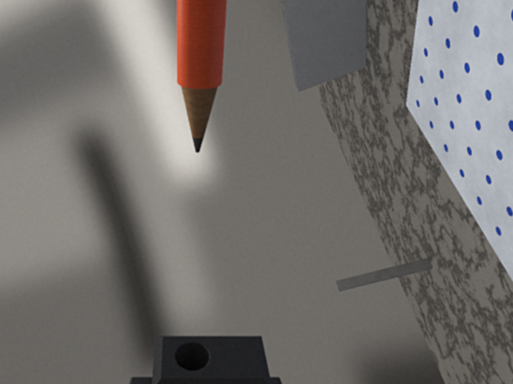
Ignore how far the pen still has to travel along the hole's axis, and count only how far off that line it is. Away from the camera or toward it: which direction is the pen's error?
Away from the camera.
